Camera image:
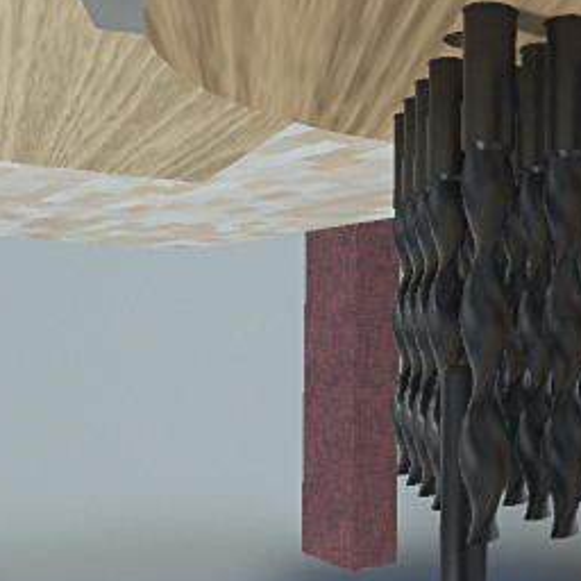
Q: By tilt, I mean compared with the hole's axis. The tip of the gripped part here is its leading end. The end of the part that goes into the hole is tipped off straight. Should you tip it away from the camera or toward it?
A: away
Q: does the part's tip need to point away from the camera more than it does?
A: yes
